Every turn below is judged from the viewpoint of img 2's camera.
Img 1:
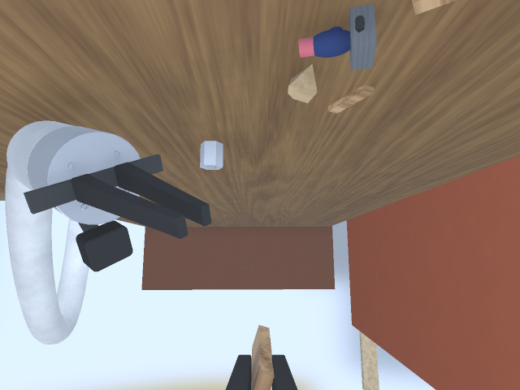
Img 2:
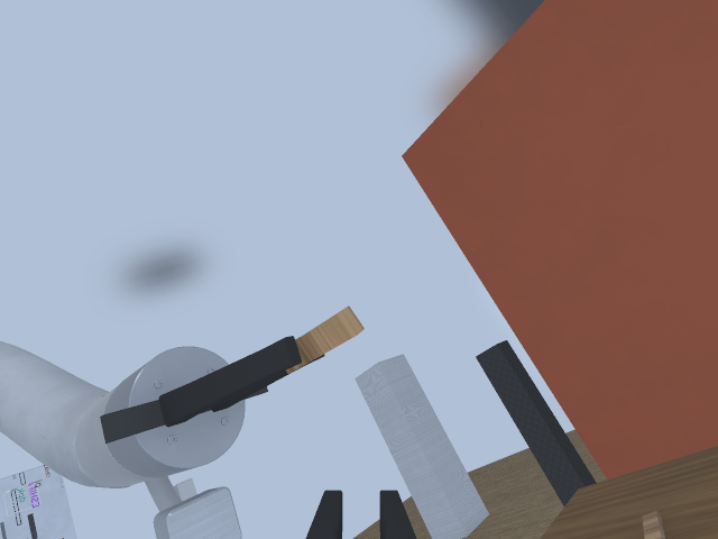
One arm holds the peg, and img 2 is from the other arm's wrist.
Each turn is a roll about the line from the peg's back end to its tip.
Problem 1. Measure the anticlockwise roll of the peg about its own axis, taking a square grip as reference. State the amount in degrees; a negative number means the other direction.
18
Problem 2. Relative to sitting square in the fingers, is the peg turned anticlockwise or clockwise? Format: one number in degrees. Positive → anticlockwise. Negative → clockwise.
18
